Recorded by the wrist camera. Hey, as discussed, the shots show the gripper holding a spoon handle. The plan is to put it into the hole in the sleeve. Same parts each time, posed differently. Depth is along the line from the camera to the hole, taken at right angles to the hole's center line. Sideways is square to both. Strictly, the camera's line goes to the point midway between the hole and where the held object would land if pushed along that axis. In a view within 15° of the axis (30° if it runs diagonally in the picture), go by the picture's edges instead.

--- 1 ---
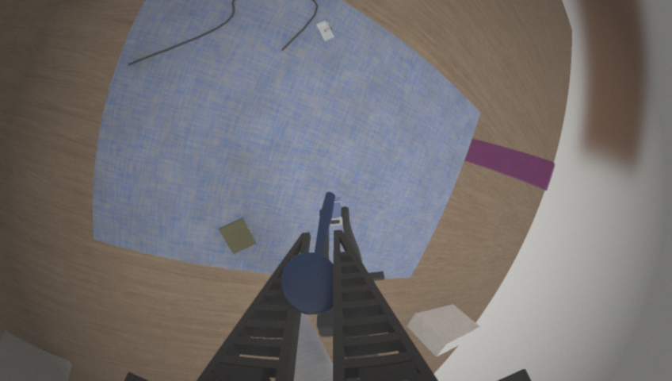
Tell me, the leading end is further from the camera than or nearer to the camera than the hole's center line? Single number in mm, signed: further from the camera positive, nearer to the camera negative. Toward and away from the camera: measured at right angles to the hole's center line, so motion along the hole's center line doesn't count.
-33.3

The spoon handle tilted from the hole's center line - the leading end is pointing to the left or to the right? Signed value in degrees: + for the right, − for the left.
+4

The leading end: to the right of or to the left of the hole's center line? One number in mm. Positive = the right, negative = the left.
-3.7
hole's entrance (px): [334, 221]
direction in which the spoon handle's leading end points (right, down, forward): [0.05, -0.33, 0.94]
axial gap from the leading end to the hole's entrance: 8.0 mm

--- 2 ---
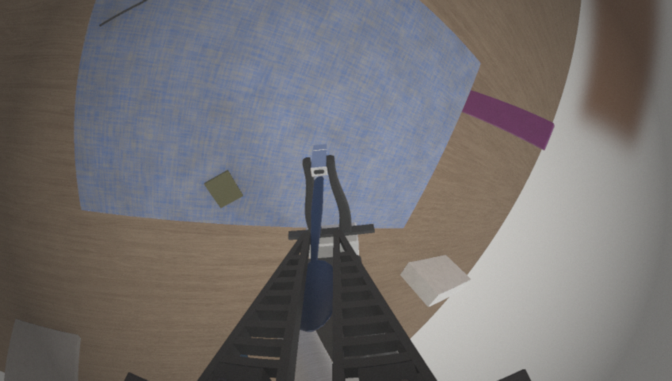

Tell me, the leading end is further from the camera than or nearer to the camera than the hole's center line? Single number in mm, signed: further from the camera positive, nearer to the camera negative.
+0.1

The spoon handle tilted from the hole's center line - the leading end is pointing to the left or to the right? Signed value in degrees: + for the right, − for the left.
0

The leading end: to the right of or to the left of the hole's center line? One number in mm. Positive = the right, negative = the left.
+0.5
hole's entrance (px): [319, 171]
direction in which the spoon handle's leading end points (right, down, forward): [-0.03, -0.52, 0.85]
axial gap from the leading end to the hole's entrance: 9.1 mm

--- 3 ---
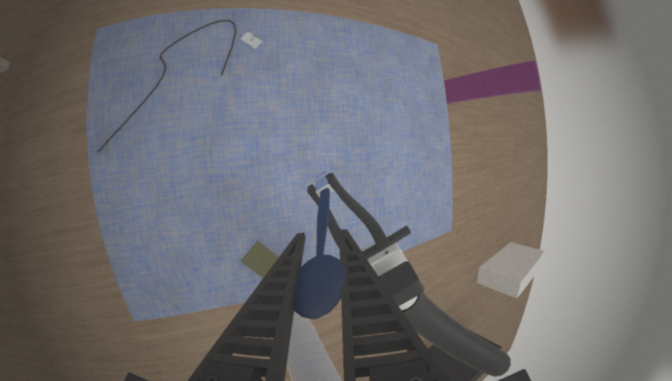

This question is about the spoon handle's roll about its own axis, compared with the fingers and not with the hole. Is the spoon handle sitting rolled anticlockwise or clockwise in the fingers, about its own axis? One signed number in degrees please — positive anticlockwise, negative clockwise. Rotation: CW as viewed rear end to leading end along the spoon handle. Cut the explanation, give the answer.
+13

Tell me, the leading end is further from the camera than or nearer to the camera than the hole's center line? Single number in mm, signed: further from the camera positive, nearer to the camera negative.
-4.3

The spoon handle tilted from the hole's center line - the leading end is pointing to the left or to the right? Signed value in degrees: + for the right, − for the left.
+5

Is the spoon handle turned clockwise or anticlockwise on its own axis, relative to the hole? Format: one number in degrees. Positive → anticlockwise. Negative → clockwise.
-13

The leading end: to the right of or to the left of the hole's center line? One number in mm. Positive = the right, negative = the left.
+0.9
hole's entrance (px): [324, 191]
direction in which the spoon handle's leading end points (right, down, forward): [-0.01, -0.37, 0.93]

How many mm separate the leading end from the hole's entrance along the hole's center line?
Unclear from this far: roughly 1 to 24 mm. A closer look would help.

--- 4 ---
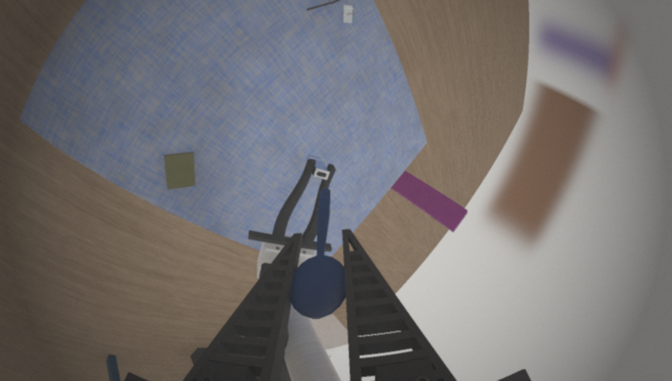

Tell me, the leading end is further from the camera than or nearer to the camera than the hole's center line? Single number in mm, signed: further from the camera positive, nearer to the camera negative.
+3.0

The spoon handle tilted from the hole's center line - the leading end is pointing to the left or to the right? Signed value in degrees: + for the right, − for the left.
+11

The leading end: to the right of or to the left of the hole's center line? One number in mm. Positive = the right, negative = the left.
-3.3
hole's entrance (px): [321, 174]
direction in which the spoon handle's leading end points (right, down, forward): [-0.01, -0.37, 0.93]
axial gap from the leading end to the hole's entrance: 26.5 mm
